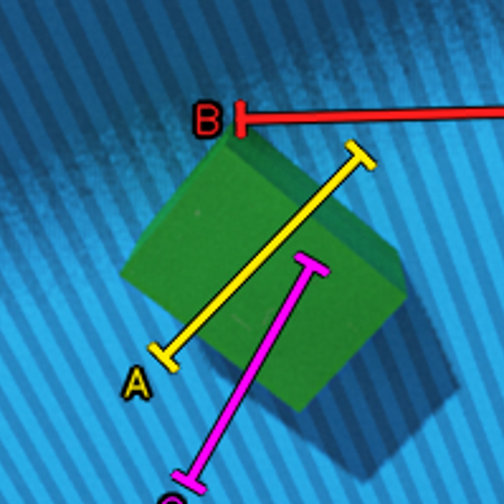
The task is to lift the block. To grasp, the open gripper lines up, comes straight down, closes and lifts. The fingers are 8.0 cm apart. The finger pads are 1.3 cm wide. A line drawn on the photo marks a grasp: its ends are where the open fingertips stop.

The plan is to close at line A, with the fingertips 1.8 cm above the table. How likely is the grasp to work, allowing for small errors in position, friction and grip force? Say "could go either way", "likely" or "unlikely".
likely
